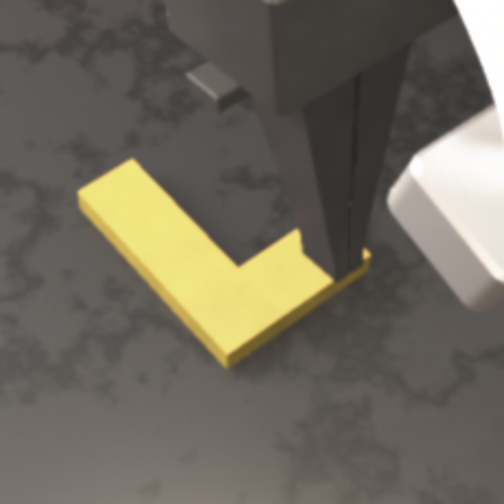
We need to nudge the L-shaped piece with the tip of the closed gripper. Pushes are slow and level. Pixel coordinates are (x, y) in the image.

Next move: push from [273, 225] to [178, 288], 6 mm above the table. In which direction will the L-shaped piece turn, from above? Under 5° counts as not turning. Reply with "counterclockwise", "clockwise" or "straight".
straight

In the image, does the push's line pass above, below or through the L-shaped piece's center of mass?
Through it

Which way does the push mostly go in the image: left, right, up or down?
left
